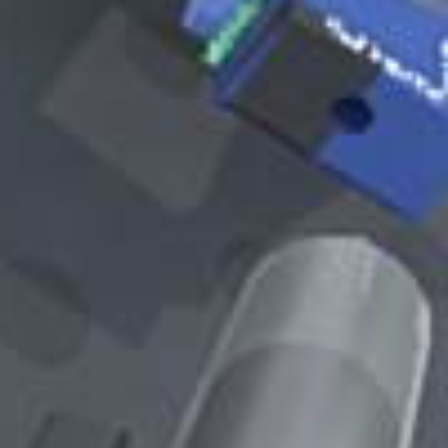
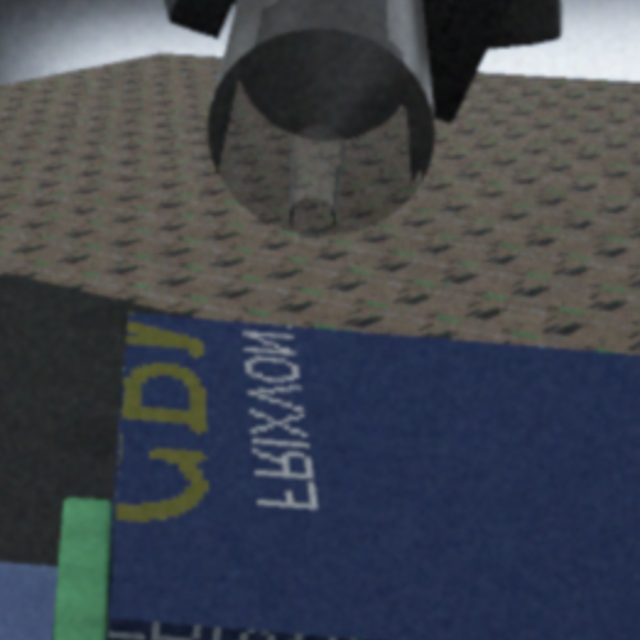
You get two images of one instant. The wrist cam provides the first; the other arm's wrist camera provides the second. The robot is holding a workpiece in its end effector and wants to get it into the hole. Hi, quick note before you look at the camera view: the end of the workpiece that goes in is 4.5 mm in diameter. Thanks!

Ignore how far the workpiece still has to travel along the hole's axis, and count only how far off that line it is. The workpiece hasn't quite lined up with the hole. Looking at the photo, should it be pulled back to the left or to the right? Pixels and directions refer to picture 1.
It should be pulled back to the left.

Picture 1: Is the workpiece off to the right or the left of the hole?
It's off to the right.

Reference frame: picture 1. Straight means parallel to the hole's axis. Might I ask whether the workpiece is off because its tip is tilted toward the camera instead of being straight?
No

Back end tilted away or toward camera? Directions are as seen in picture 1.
toward

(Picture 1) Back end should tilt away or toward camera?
away

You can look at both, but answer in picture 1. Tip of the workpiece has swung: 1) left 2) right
2

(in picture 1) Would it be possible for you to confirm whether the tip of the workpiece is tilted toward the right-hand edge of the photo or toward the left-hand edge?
It is tilted toward the right-hand edge.

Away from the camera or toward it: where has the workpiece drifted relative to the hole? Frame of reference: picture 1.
Away from it
